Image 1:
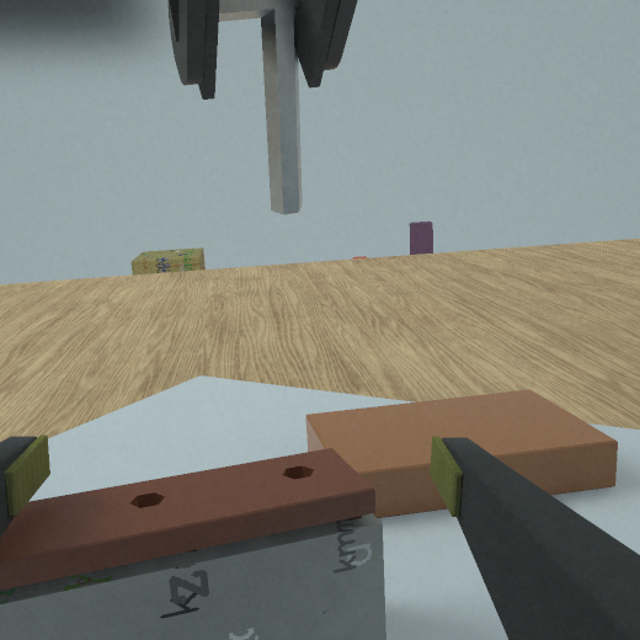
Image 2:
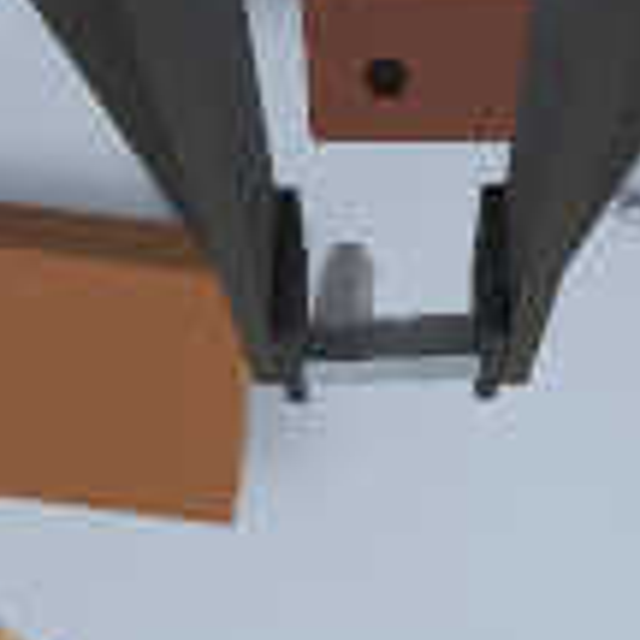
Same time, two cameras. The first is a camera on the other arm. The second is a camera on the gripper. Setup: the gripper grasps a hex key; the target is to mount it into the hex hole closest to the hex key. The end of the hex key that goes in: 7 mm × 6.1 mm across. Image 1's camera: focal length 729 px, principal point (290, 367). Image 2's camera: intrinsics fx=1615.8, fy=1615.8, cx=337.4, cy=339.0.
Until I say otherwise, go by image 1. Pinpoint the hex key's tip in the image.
(286, 209)

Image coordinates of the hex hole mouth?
(298, 472)

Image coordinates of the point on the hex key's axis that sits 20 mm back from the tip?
(282, 113)

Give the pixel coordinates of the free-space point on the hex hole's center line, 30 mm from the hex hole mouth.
(290, 349)

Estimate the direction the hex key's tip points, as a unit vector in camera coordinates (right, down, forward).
[0.04, 0.83, 0.56]

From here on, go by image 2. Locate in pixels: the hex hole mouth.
(385, 78)

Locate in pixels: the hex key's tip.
(347, 266)

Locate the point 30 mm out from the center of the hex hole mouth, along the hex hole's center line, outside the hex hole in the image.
(372, 165)

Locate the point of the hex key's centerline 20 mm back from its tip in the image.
(343, 303)

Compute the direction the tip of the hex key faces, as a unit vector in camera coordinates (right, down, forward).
[0.03, -0.26, 0.97]

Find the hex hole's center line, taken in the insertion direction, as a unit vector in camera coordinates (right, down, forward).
[0.09, -0.55, 0.83]

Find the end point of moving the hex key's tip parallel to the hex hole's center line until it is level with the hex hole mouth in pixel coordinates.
(380, 69)

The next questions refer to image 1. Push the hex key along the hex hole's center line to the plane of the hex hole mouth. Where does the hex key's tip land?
(303, 474)

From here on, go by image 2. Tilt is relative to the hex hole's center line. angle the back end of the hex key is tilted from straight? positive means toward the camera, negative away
+19°

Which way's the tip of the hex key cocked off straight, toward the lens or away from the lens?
Away

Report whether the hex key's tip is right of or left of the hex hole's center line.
left

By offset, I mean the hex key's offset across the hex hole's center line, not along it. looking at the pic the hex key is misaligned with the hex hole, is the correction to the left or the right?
to the right

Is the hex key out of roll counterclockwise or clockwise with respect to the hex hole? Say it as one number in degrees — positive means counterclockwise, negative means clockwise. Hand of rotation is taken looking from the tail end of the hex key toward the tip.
1

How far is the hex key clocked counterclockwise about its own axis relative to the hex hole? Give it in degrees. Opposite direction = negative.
1

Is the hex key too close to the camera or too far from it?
Too close

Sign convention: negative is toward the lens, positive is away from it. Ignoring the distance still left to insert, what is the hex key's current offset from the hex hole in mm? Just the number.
-1.5
